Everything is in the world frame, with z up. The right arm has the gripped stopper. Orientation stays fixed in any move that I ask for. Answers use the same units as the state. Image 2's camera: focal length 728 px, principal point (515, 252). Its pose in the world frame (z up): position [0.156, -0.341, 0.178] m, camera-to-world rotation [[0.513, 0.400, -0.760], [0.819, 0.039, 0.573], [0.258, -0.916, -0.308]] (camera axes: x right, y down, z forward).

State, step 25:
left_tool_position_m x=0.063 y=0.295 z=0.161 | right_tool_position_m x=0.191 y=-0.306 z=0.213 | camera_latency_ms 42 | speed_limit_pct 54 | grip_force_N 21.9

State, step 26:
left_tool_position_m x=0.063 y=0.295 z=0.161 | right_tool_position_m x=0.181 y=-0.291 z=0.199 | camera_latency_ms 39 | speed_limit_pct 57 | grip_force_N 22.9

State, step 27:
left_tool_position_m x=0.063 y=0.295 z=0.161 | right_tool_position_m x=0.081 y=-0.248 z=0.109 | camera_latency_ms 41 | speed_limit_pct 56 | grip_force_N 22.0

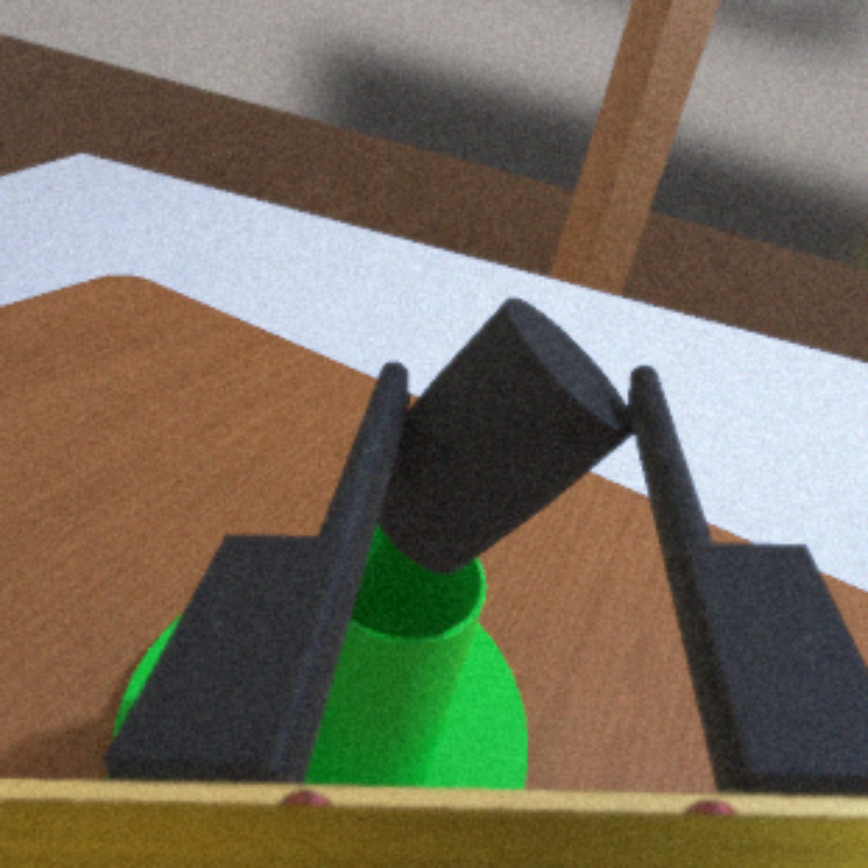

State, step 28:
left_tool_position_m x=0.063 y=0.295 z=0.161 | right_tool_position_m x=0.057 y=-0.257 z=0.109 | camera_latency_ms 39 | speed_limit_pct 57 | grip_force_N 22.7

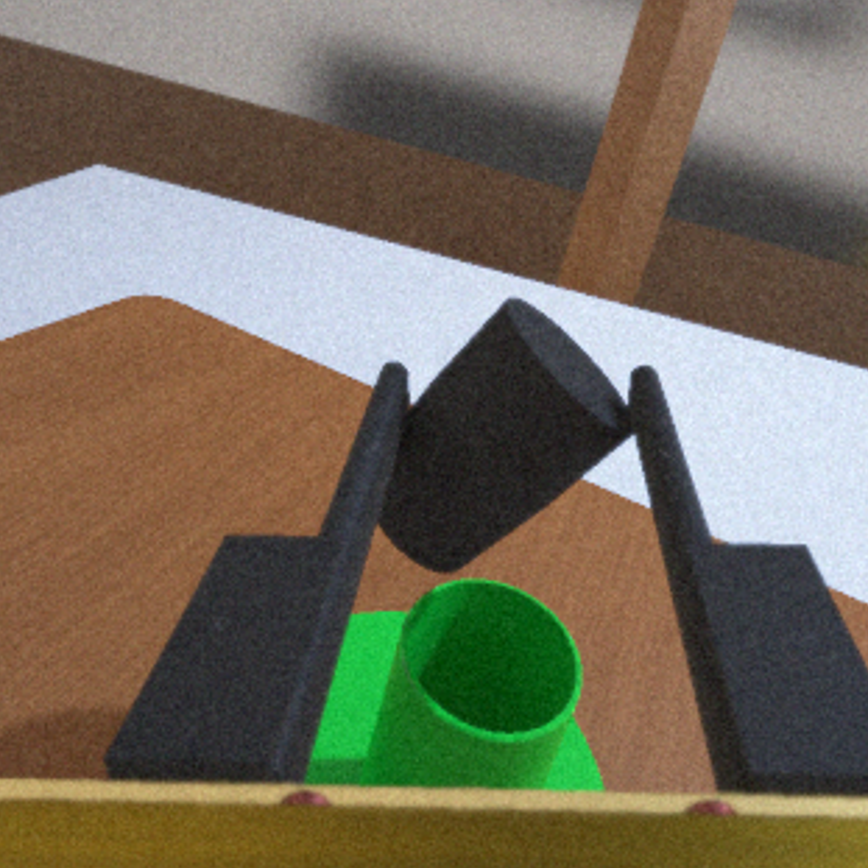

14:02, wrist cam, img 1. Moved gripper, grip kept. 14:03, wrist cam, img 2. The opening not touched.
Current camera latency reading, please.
39 ms
